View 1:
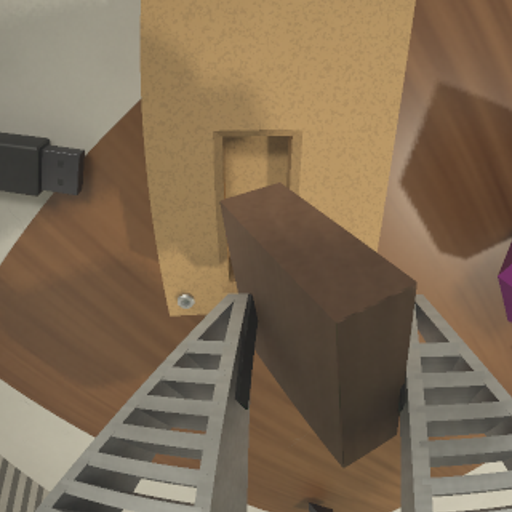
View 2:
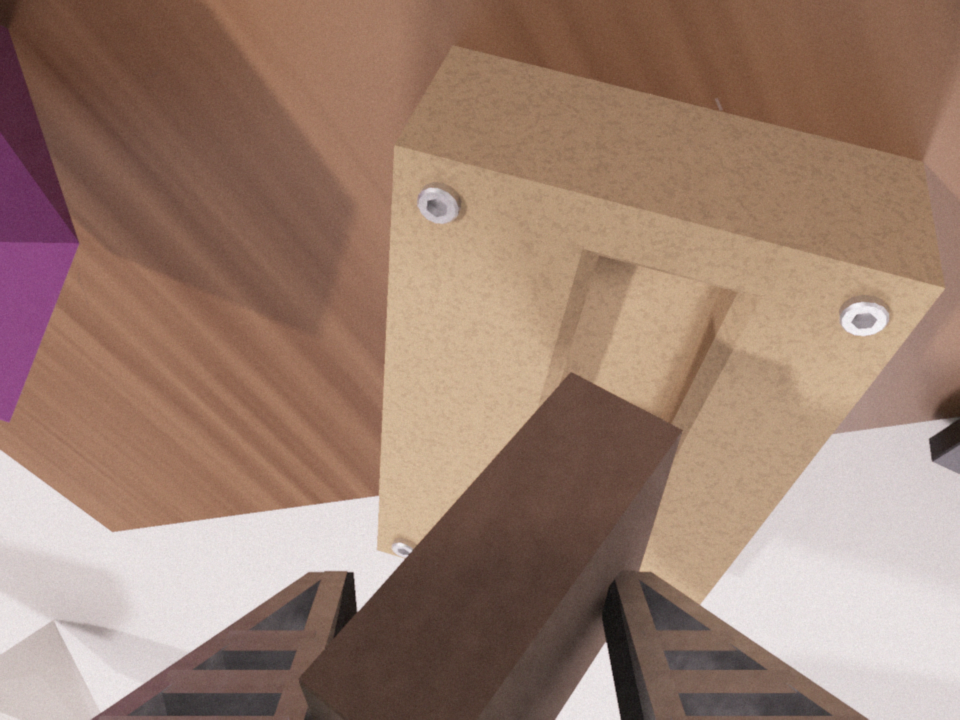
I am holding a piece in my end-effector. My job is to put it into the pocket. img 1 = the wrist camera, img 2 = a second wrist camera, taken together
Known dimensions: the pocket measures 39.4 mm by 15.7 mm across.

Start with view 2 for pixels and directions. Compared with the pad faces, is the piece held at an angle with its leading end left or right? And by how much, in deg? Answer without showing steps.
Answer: 36° right

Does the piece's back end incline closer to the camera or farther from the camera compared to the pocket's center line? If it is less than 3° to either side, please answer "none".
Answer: none

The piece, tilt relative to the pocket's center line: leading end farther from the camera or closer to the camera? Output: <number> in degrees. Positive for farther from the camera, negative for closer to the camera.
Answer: 1

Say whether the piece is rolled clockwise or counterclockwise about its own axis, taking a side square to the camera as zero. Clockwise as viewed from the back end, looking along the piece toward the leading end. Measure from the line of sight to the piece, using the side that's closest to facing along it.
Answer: counterclockwise

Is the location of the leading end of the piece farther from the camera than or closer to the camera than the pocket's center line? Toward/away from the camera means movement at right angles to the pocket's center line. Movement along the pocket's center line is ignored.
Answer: closer

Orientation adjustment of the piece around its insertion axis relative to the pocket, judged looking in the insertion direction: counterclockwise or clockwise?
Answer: clockwise

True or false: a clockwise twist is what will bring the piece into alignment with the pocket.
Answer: True
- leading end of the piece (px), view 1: (261, 270)
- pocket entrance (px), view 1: (257, 218)
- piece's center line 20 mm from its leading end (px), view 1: (311, 326)
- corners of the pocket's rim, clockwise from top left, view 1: (222, 139), (293, 138), (288, 283), (229, 286)
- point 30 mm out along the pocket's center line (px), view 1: (265, 295)
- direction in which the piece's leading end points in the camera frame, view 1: [-0.59, -0.48, 0.65]
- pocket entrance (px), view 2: (621, 395)
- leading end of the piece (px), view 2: (603, 502)
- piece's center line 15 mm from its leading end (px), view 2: (528, 604)
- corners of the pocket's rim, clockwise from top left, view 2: (596, 266), (737, 304), (640, 492), (536, 462)
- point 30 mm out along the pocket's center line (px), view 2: (580, 610)
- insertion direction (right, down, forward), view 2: [0.25, -0.72, 0.65]
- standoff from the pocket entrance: 18 mm
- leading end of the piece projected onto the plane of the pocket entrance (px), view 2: (626, 382)
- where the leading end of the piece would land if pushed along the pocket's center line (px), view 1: (257, 228)

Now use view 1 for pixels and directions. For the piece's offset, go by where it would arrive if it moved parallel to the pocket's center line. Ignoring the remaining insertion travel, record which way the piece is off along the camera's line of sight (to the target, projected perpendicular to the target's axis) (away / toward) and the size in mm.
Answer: Away, 3 mm

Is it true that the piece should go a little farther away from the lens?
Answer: No
